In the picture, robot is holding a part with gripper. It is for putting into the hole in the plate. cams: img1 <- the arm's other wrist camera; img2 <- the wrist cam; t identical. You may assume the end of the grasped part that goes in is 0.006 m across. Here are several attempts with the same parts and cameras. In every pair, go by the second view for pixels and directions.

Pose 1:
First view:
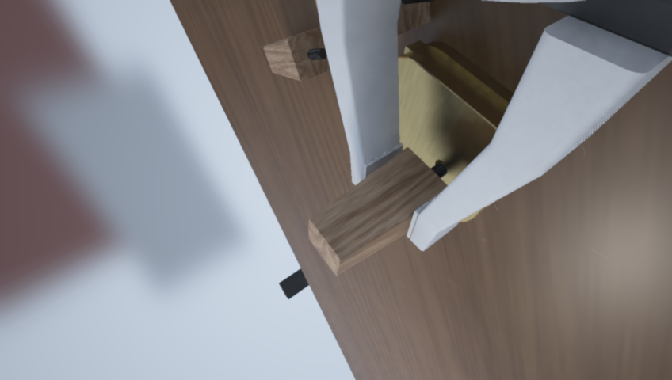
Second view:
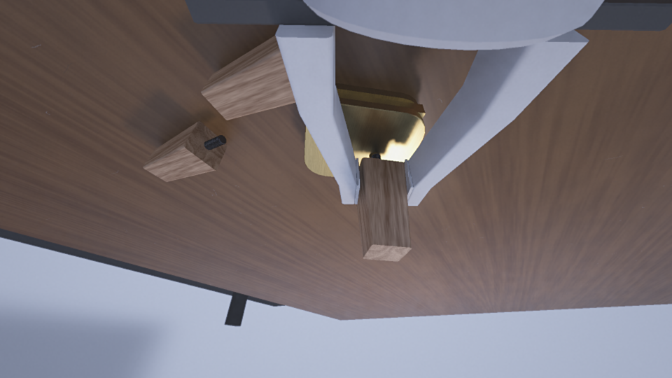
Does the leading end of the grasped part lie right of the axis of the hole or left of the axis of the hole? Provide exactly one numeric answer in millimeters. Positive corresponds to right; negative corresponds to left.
1.1
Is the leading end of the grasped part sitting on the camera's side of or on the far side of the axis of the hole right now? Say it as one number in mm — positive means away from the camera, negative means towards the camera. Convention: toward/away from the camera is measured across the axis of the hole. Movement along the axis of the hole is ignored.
0.3
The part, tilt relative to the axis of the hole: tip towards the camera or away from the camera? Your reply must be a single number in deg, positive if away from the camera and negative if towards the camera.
0.0
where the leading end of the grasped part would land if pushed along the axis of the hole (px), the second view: [376, 155]
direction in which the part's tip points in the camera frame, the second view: [0.03, -0.80, 0.60]
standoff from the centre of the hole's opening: 0.6 mm

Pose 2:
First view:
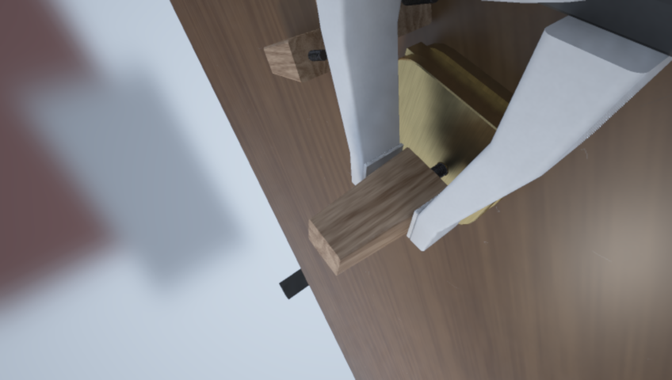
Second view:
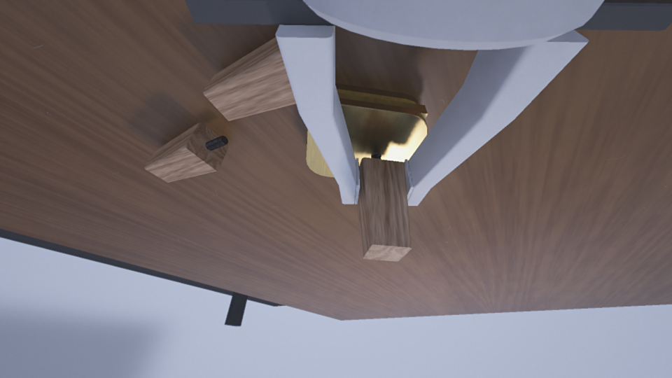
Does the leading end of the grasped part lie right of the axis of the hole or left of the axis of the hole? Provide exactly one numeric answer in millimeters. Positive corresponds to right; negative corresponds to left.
0.0
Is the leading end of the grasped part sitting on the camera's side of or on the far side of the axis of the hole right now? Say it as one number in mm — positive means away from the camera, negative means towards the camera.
0.0
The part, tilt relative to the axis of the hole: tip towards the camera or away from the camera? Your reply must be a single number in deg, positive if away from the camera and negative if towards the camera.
0.0
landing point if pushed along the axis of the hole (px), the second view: [376, 156]
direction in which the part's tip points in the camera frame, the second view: [0.03, -0.80, 0.60]
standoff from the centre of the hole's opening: 0.2 mm

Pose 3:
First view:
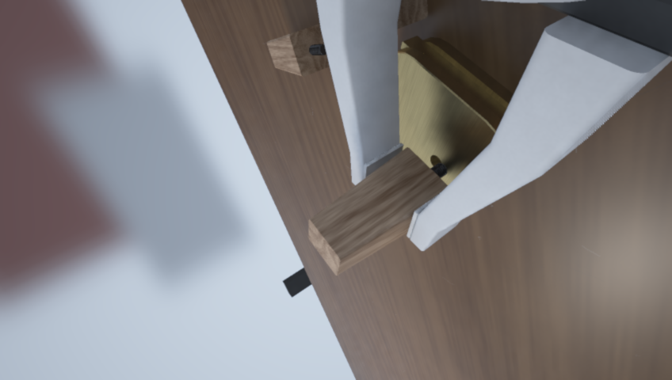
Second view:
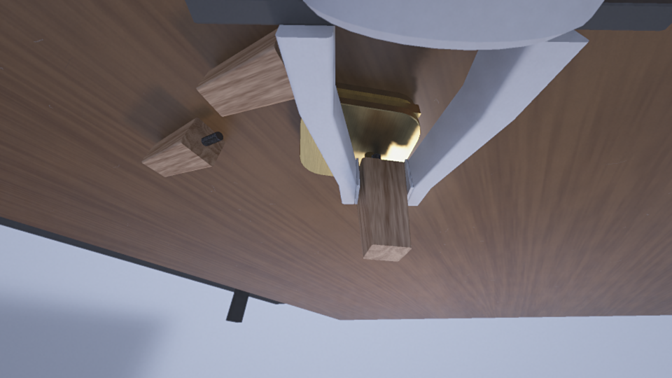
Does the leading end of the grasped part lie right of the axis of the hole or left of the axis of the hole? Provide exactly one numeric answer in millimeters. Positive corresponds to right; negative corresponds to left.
3.9
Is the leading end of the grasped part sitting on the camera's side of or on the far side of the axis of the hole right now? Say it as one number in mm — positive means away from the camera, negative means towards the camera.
1.2
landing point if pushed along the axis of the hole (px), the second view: [376, 156]
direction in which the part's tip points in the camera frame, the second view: [0.03, -0.80, 0.60]
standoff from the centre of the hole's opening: 0.2 mm

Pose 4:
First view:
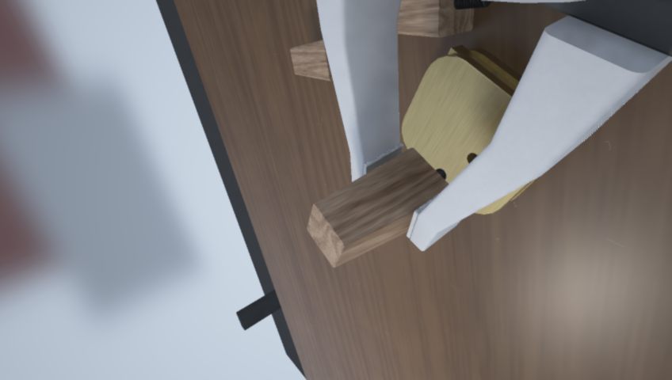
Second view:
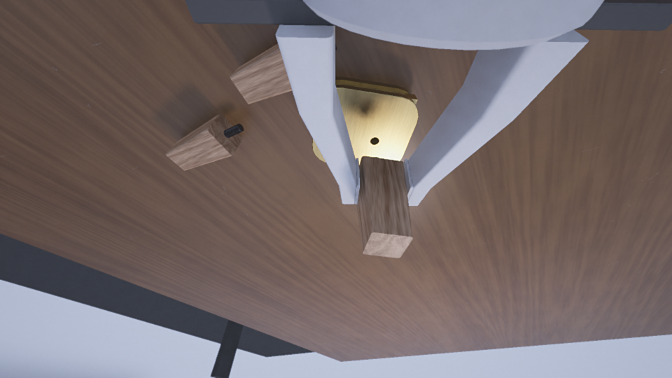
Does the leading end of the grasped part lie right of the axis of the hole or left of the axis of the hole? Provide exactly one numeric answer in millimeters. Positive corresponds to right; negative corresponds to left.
-1.3
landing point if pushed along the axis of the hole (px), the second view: [372, 141]
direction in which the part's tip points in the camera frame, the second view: [0.04, -0.69, 0.72]
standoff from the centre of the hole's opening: 21.2 mm

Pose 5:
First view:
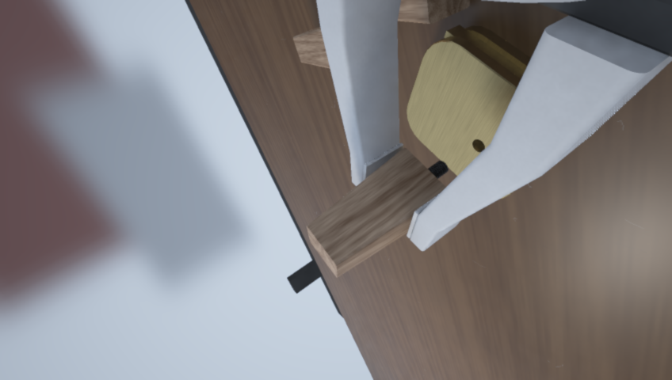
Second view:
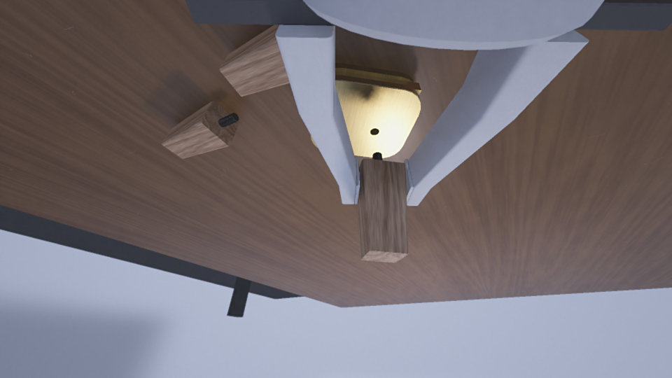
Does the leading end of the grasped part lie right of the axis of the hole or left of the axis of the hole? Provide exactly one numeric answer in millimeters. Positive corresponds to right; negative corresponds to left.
0.2
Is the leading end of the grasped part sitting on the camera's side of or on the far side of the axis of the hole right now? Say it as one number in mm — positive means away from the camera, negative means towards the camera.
-2.5
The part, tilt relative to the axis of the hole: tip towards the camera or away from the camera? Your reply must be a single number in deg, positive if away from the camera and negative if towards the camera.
-4.3
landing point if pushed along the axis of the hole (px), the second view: [374, 128]
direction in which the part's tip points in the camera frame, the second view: [0.04, -0.85, 0.52]
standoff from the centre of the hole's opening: 23.1 mm

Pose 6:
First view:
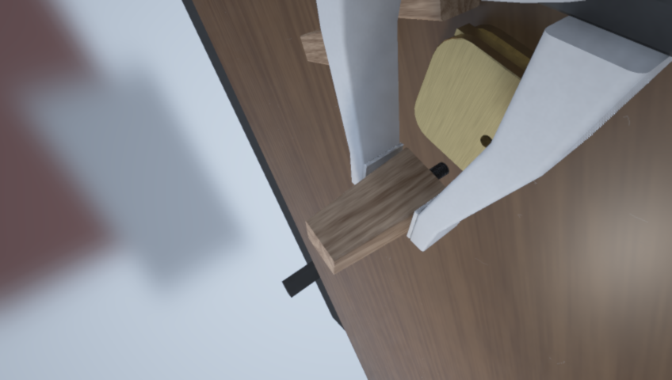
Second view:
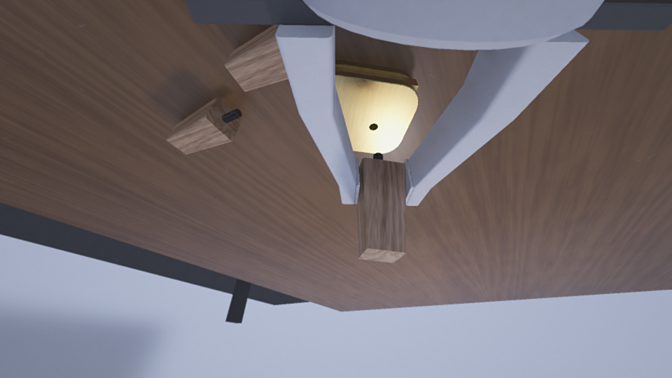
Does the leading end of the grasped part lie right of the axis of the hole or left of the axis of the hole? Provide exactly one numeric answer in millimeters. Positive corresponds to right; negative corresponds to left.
0.8
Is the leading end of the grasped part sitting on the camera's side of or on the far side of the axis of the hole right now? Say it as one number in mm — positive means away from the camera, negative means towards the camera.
-2.4
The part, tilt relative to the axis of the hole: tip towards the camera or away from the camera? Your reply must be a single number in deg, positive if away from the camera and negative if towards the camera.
-3.6
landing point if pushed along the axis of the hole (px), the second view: [374, 124]
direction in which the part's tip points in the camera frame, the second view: [0.07, -0.84, 0.54]
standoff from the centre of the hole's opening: 29.3 mm
